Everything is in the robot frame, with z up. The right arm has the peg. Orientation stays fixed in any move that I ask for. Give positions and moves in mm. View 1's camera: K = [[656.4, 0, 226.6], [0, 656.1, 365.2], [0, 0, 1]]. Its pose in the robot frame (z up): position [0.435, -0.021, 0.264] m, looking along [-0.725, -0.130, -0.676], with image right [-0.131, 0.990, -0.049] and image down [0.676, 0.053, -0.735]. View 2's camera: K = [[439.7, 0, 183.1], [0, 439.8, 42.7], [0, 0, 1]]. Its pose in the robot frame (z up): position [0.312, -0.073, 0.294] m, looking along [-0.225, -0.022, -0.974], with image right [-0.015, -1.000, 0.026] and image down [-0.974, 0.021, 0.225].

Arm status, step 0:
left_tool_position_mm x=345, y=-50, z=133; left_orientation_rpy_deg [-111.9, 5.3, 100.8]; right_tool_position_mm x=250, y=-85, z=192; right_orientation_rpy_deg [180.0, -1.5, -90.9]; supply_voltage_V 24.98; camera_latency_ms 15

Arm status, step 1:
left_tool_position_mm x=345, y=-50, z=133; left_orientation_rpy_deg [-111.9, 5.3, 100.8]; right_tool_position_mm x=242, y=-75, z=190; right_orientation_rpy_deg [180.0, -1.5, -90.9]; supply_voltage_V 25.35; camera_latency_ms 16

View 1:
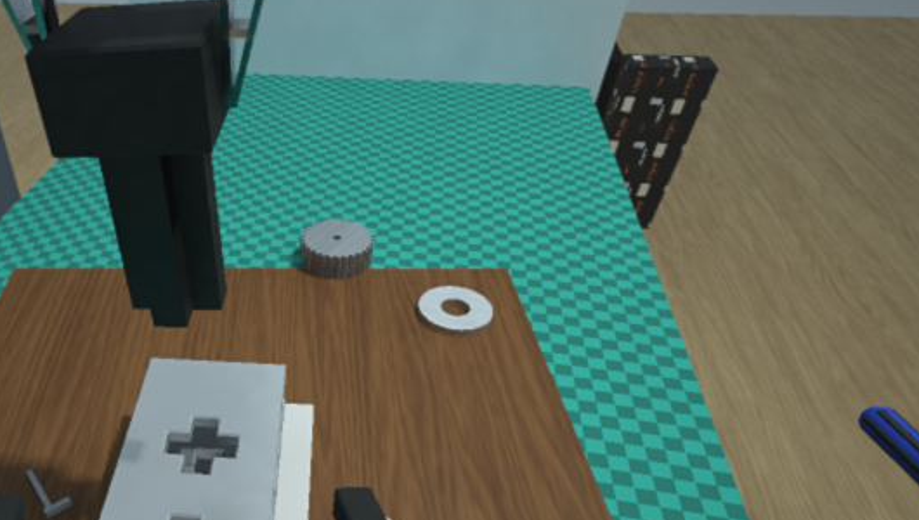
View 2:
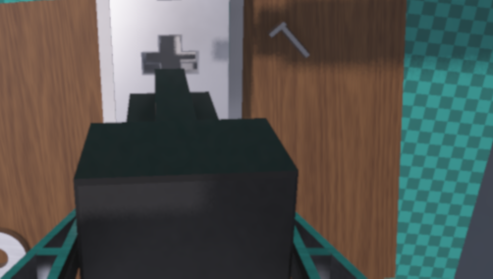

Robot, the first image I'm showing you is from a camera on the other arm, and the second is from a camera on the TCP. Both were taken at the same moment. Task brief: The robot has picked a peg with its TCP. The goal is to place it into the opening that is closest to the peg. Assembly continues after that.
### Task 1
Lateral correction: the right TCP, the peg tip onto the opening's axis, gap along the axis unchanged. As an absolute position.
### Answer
x=236, y=-75, z=190
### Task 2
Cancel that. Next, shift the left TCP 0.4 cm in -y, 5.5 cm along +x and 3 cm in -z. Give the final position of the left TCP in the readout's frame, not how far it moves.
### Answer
x=400, y=-54, z=103
